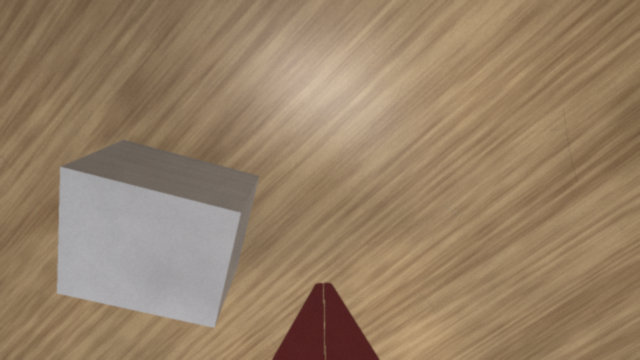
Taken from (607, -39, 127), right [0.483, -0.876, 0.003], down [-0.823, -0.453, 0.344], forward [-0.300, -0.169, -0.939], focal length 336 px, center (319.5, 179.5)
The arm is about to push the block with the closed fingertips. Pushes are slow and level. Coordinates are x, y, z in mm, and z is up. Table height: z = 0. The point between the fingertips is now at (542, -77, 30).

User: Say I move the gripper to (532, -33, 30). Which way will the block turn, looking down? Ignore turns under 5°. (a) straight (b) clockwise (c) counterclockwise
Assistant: a
